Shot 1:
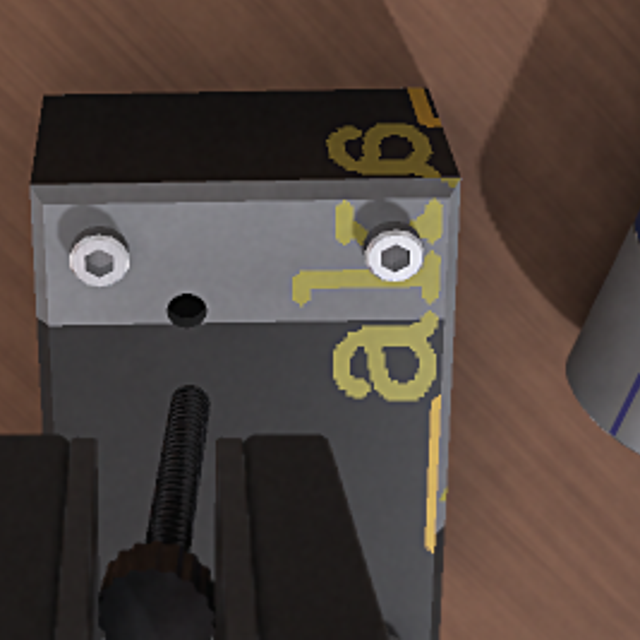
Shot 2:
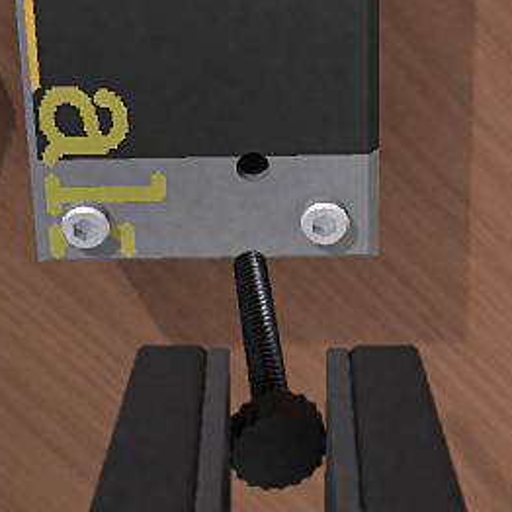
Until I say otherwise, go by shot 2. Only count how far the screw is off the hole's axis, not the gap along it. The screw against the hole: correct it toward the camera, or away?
toward the camera
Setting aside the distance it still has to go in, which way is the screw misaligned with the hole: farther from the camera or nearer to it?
Farther
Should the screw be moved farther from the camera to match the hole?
No
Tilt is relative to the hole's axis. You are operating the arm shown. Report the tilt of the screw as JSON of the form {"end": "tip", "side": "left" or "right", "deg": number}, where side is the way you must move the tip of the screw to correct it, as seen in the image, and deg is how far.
{"end": "tip", "side": "right", "deg": 8}
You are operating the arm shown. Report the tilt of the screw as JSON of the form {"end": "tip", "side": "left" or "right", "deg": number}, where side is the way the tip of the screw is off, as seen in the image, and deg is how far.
{"end": "tip", "side": "left", "deg": 8}
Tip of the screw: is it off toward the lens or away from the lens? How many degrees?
Toward the lens, 3°
